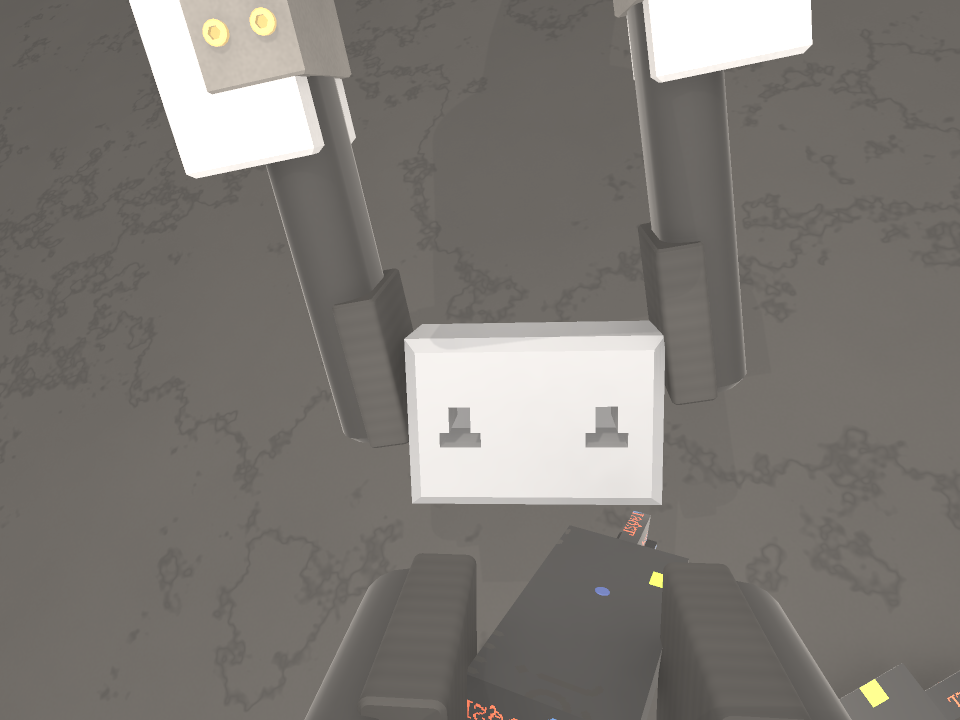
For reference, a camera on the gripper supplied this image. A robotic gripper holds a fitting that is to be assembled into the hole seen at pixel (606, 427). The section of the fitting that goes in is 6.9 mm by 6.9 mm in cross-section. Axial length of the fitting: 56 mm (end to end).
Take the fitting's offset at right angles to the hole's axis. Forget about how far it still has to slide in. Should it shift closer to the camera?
Yes
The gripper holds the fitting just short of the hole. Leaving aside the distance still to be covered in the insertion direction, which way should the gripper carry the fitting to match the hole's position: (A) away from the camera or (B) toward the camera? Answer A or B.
B
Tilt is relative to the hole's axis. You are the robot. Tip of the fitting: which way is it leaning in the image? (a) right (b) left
a
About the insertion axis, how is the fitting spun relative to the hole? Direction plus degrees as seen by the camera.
CW 8°
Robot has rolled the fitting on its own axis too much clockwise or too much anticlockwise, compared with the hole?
clockwise
